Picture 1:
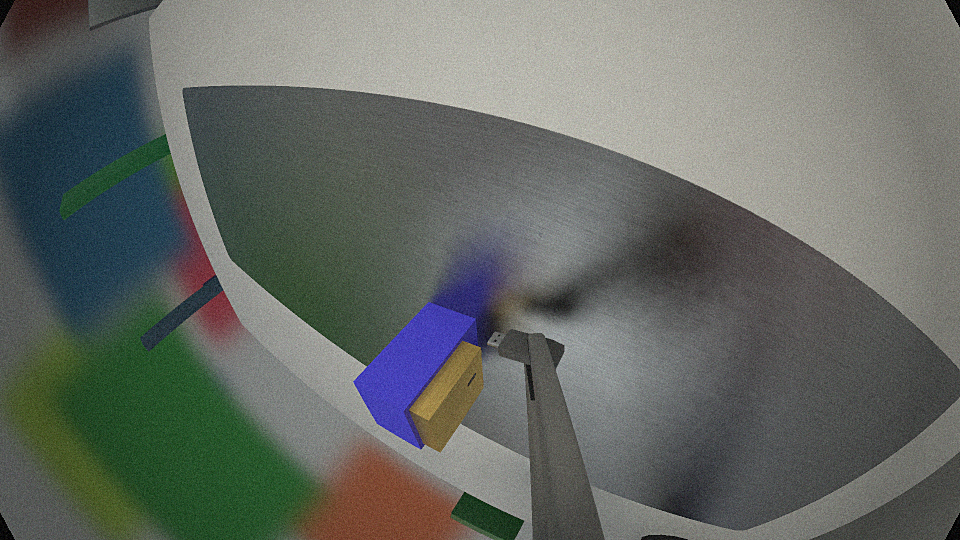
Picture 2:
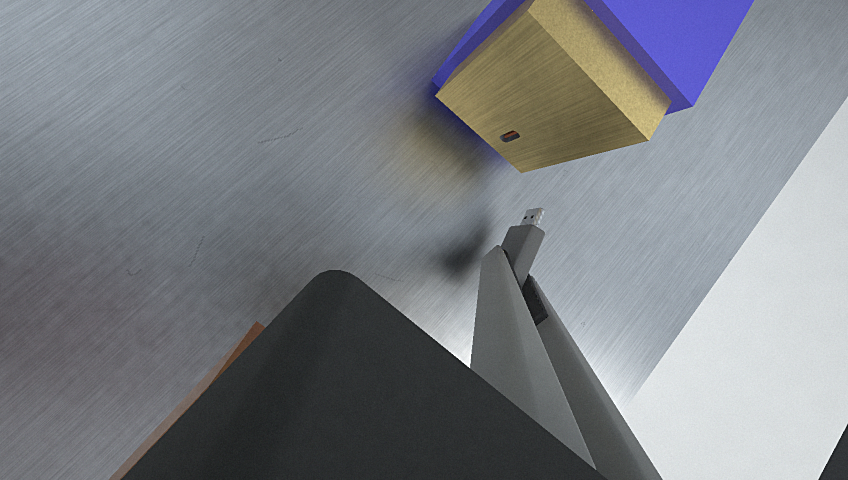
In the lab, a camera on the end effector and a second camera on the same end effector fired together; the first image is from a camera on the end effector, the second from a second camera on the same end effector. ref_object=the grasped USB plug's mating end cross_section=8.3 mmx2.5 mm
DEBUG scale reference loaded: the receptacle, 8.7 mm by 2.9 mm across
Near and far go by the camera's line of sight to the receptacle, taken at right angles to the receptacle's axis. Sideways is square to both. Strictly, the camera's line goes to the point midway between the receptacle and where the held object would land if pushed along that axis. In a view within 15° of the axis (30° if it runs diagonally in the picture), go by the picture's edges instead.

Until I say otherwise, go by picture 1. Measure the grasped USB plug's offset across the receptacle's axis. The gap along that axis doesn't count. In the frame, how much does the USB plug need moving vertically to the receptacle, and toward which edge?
22 mm, toward the bottom edge
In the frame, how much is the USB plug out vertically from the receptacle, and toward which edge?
22 mm, toward the top edge
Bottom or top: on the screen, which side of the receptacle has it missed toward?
top
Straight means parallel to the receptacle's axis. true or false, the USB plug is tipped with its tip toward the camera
false
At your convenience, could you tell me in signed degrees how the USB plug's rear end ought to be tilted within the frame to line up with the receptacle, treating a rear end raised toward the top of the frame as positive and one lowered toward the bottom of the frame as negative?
-2°
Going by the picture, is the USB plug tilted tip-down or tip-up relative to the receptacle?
tip-down
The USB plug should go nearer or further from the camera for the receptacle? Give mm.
Further, 14 mm.
